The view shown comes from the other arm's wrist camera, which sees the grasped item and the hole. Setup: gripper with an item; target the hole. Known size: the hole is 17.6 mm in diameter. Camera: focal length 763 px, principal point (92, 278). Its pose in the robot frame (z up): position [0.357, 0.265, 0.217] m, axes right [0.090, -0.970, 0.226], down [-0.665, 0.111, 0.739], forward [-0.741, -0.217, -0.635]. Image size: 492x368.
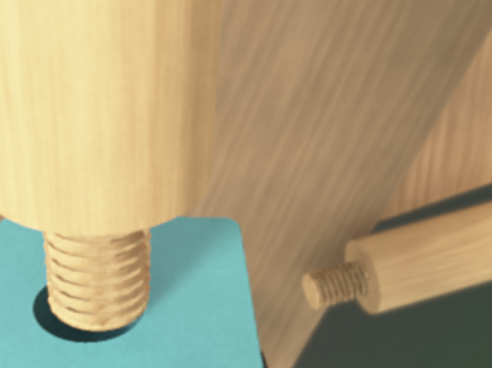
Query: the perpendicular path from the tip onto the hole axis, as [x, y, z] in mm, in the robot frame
[0.0, 1.8, 0.5]
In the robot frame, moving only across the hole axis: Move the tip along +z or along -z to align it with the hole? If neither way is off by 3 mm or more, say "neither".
neither
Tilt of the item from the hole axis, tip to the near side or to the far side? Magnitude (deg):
0.0°
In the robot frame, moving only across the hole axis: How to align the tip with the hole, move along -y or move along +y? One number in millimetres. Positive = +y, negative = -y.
2
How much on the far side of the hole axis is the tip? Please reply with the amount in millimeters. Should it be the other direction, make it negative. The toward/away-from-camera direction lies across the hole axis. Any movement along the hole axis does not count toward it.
1
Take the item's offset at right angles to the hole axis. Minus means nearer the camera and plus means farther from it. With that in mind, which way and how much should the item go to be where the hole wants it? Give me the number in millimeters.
-1 mm
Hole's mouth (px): (88, 304)
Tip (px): (99, 300)
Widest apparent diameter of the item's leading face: 92 px
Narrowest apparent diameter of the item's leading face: 58 px
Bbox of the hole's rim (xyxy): [32, 271, 144, 342]
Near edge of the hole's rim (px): (90, 342)
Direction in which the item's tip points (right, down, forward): [0.03, 0.79, 0.61]
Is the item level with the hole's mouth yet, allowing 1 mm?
Yes
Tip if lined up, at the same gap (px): (88, 304)
